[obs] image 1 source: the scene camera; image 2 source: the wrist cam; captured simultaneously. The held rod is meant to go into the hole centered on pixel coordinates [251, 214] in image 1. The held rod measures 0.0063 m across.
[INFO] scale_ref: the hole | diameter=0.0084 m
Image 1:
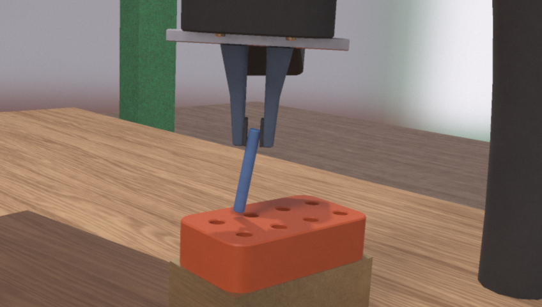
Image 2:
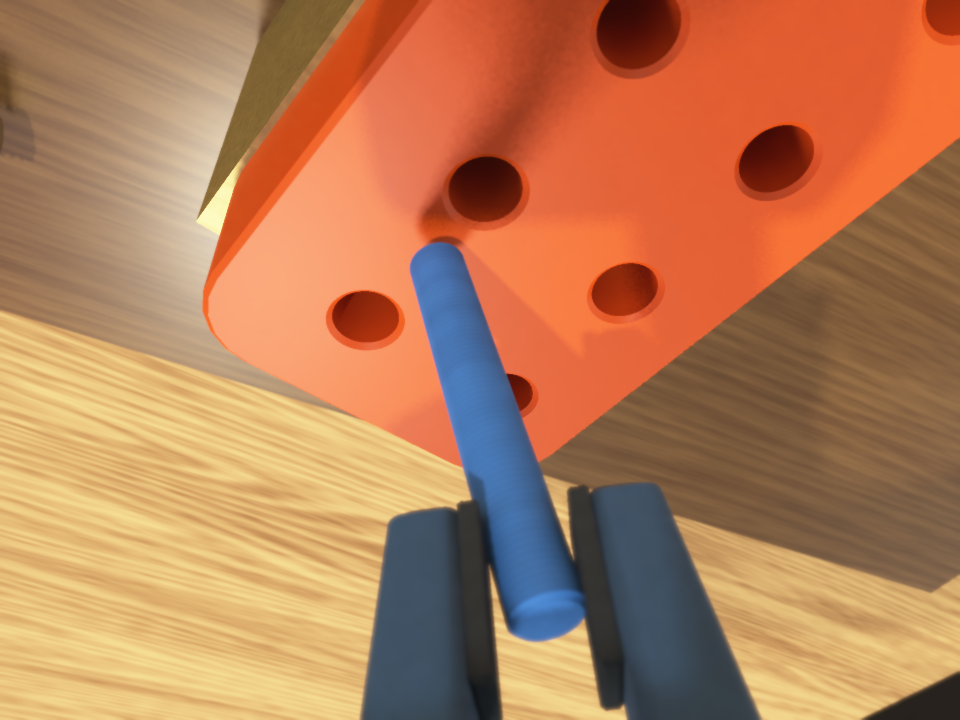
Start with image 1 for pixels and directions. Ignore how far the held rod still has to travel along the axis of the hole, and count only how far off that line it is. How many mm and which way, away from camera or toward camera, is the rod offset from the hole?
5.6 mm toward the camera.

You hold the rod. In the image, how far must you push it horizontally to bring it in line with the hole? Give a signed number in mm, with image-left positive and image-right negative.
-7.0 mm

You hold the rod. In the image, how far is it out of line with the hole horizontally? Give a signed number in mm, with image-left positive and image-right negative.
+7.0 mm

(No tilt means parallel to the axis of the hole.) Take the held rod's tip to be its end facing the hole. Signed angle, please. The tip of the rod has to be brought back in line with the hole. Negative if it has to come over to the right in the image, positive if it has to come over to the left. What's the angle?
-9°
